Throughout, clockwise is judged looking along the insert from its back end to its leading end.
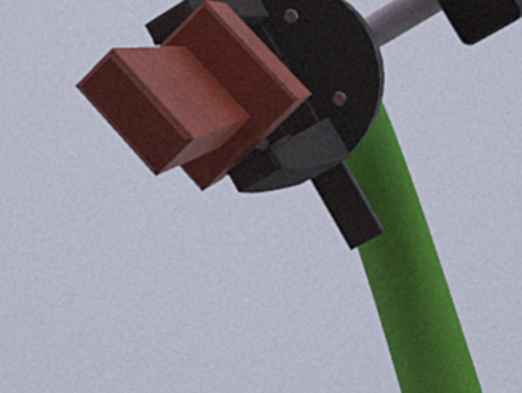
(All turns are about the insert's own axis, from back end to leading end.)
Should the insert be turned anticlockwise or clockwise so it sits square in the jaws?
anticlockwise
